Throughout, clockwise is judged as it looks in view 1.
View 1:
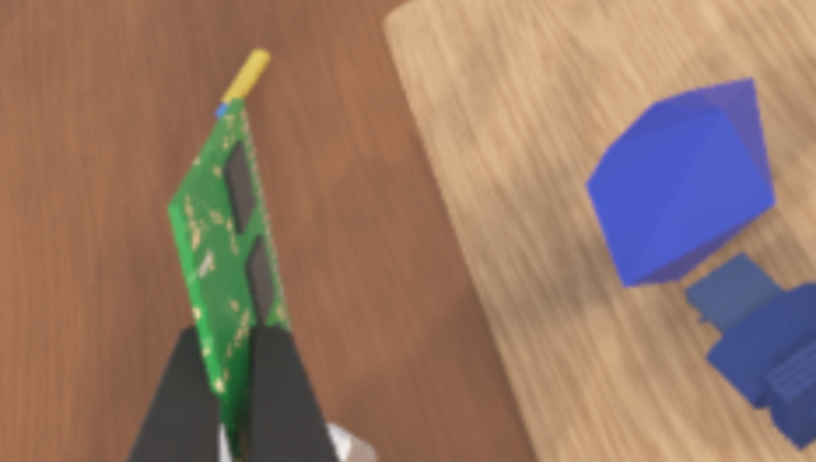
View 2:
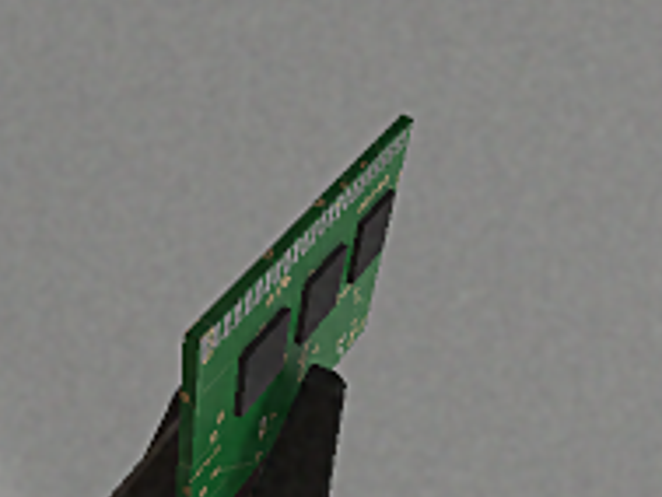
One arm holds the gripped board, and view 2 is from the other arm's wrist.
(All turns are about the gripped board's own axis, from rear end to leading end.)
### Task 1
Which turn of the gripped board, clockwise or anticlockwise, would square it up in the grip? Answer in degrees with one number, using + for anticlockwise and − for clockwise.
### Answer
-12
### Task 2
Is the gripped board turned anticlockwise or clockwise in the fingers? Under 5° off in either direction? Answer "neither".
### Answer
Anticlockwise
